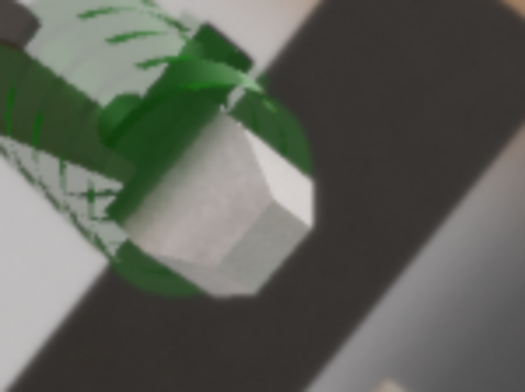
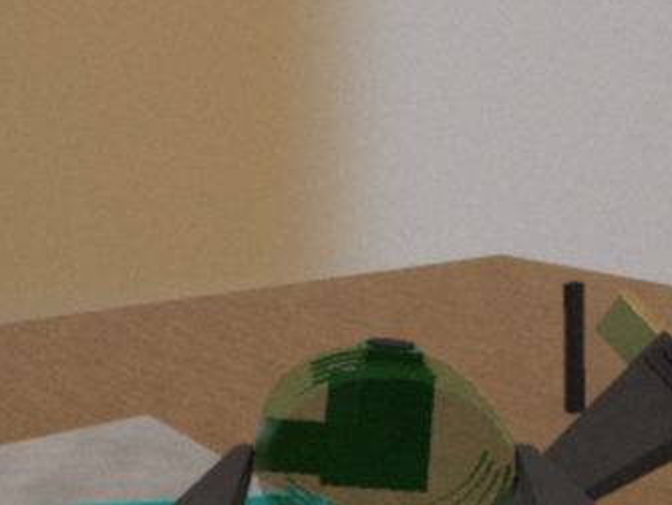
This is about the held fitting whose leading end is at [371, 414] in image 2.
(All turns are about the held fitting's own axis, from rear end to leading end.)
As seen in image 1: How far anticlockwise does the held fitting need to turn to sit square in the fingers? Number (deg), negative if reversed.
-5.0
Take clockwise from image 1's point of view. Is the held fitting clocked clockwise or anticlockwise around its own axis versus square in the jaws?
Anticlockwise
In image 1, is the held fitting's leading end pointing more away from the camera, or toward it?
Toward
